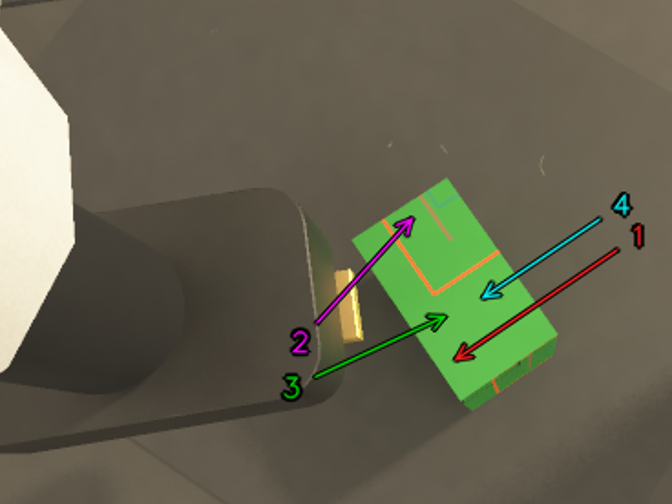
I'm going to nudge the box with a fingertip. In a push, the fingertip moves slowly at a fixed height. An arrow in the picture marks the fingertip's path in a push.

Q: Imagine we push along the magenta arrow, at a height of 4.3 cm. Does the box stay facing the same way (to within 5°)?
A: No
